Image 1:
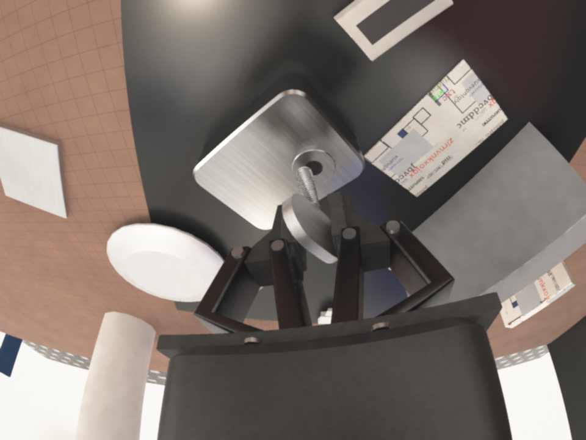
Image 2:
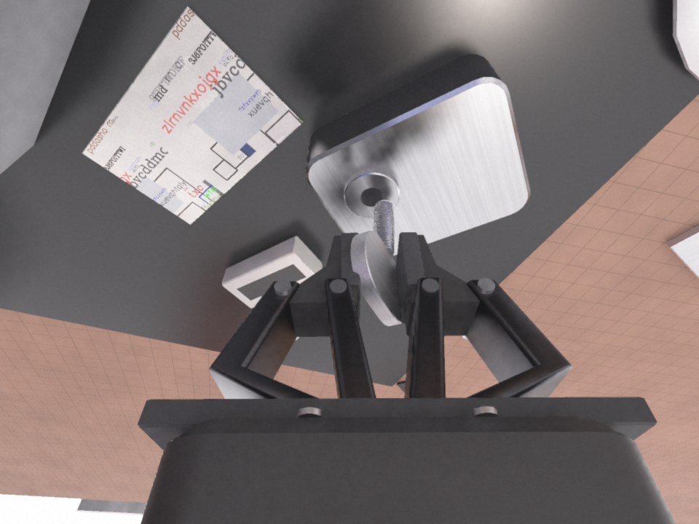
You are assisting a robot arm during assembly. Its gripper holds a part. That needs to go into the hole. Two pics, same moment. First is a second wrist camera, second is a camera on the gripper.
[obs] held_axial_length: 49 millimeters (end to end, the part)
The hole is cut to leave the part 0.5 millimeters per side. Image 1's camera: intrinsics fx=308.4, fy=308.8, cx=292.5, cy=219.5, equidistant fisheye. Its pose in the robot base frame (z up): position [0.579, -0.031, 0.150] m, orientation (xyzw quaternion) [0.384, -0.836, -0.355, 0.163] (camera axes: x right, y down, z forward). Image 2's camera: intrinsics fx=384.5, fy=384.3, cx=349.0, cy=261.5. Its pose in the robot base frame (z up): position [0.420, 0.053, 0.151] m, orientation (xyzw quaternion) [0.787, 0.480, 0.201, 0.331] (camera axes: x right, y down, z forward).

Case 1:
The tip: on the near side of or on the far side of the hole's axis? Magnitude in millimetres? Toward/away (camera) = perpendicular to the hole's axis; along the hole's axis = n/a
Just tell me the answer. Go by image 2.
2.2 mm to the far side
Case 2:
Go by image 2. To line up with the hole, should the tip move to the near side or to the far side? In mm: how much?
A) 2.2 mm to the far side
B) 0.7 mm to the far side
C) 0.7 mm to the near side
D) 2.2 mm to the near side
D
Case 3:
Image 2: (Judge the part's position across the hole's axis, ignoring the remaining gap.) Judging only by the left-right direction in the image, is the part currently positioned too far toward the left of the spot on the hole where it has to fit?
No
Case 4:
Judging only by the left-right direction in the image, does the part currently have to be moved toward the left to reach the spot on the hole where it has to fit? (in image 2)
Yes
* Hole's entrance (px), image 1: (313, 168)
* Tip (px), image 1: (304, 172)
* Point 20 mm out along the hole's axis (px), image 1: (316, 195)
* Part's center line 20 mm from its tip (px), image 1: (309, 200)
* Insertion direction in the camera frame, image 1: [0.00, -0.72, 0.69]
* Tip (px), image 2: (384, 207)
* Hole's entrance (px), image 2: (371, 197)
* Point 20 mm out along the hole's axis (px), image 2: (374, 230)
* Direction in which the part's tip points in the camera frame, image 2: [0.09, -0.71, 0.70]
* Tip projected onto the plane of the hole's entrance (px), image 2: (383, 200)
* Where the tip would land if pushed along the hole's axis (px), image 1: (303, 167)
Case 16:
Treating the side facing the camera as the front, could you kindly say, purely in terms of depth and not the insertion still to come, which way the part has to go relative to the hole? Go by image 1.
Toward the back
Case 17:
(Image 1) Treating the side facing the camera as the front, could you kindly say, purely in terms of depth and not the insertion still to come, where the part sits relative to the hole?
In front of it
